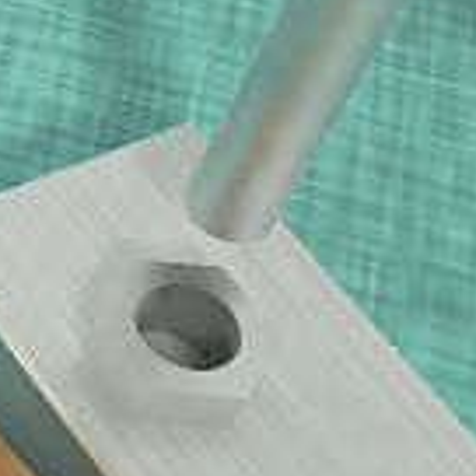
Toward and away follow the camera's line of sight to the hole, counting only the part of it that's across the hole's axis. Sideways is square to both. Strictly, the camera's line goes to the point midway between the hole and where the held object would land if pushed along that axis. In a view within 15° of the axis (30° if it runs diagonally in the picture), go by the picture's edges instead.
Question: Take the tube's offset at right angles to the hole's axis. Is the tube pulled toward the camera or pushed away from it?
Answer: pushed

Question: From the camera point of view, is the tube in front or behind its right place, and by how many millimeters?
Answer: Behind, 15.5 mm
